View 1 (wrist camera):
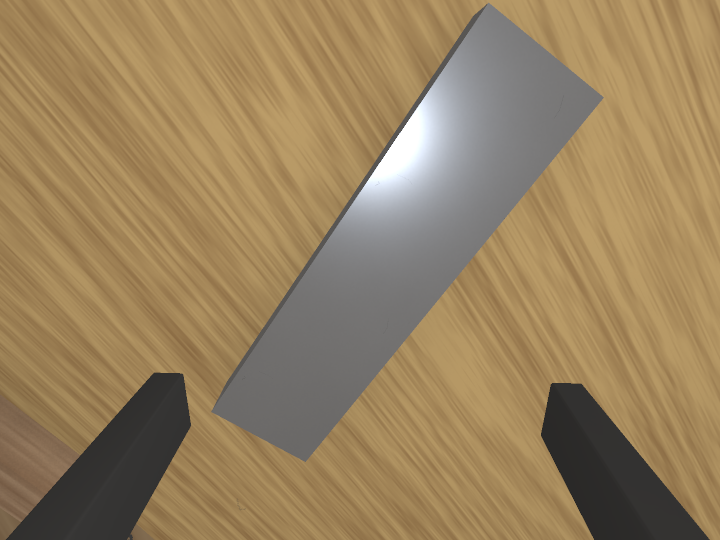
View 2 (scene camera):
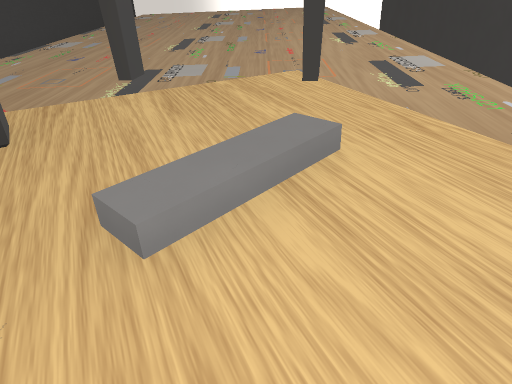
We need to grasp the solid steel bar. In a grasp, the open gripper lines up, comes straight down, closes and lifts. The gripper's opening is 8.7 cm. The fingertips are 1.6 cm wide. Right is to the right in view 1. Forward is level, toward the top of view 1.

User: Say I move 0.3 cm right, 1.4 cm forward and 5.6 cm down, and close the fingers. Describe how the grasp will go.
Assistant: It slips out of the fingers as they lift.

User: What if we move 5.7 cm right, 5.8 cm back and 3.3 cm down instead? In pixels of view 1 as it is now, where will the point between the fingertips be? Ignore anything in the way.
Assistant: [525, 482]

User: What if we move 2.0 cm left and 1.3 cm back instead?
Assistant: [286, 446]
